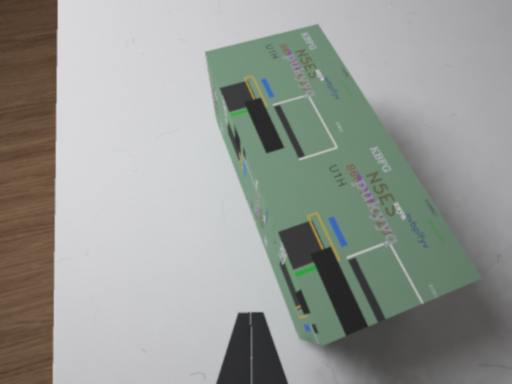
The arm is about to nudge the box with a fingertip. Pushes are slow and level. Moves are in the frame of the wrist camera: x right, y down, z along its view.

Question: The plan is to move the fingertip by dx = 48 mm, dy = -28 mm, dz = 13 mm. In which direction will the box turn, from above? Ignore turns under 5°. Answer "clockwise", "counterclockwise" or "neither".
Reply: counterclockwise
